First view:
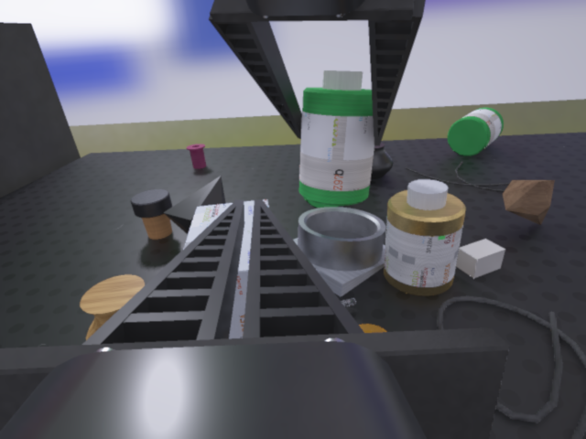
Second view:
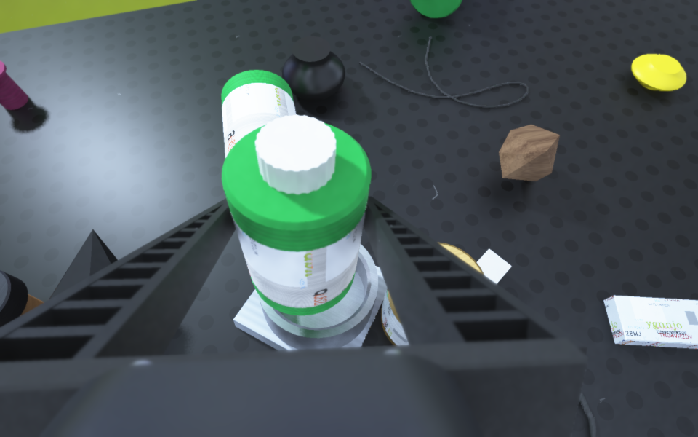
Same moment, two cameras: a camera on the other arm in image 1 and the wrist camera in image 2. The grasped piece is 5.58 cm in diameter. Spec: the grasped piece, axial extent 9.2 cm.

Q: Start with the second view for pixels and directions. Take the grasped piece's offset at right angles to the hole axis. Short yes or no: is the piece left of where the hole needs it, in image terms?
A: Yes
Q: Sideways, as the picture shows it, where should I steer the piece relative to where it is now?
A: Further right
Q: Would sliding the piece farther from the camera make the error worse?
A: No
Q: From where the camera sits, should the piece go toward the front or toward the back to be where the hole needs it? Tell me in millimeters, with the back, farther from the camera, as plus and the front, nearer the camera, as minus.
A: +6.4 mm
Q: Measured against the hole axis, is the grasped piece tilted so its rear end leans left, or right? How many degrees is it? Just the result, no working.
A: 0 degrees
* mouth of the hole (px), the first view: (341, 222)
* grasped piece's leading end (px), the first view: (333, 194)
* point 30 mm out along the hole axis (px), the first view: (344, 188)
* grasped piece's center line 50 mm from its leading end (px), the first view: (338, 131)
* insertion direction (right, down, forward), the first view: [-0.03, 0.92, 0.39]
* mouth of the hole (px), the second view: (318, 278)
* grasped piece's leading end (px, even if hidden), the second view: (304, 267)
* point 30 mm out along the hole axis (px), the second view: (318, 253)
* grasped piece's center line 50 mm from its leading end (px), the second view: (300, 213)
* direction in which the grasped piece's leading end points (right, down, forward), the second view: [-0.06, 0.58, 0.81]
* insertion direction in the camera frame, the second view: [-0.06, 0.58, 0.81]
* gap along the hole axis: 25.8 mm
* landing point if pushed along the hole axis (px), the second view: (305, 288)
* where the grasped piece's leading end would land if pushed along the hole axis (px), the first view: (330, 223)
